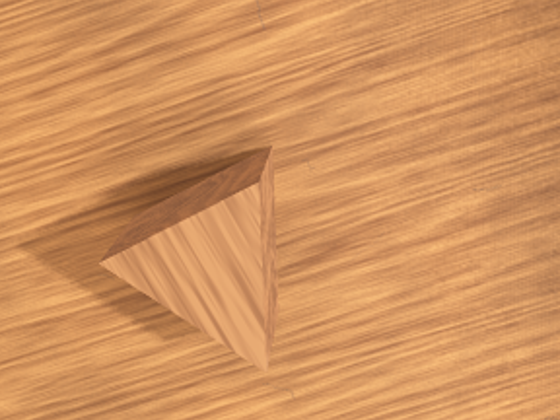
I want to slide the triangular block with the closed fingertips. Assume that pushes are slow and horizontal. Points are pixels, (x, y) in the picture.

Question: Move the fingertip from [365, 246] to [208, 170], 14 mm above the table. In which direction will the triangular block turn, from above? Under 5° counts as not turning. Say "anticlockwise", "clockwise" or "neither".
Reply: anticlockwise
